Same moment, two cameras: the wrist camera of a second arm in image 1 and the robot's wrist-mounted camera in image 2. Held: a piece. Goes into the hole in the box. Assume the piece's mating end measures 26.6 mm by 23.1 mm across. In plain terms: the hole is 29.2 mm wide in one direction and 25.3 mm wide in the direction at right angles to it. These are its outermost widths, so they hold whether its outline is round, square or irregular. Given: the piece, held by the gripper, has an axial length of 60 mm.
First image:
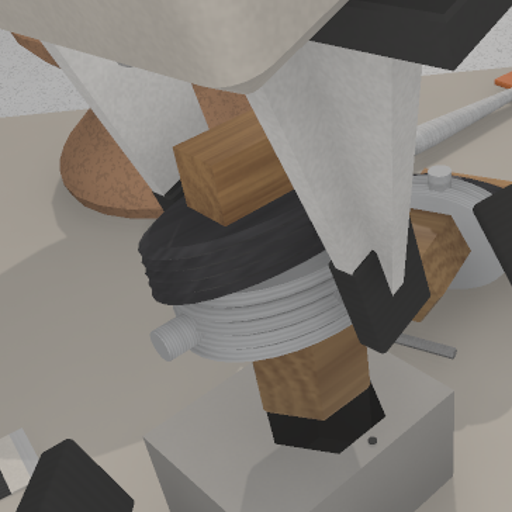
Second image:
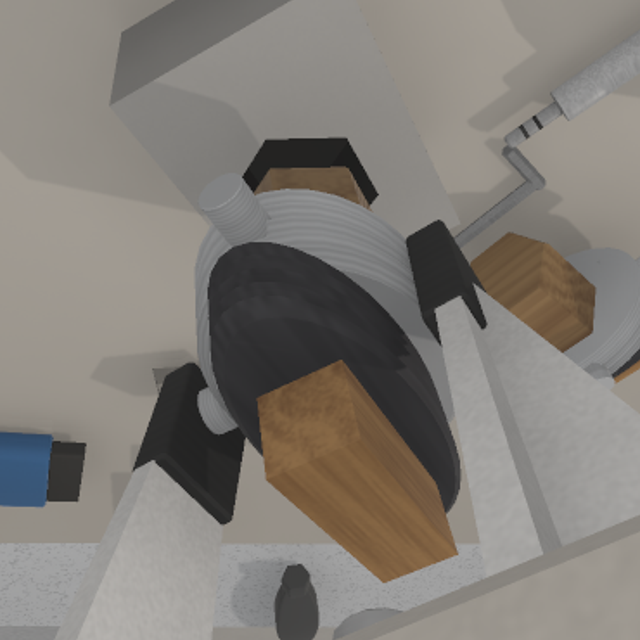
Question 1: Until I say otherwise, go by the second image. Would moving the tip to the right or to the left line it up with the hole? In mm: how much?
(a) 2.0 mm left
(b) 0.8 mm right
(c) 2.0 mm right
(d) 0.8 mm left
b
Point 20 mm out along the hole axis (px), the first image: (313, 340)

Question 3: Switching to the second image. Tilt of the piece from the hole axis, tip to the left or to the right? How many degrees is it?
Left, 0.9°
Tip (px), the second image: (305, 221)
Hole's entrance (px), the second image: (304, 197)
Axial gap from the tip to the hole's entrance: 10.1 mm
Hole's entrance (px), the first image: (323, 407)
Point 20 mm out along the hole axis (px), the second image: (318, 263)
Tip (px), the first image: (311, 380)
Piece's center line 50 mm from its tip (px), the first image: (277, 173)

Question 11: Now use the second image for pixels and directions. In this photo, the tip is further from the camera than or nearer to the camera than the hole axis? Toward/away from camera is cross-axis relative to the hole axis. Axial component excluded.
Nearer
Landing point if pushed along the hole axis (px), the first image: (316, 412)
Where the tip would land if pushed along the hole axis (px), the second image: (298, 189)
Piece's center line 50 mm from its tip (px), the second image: (357, 450)
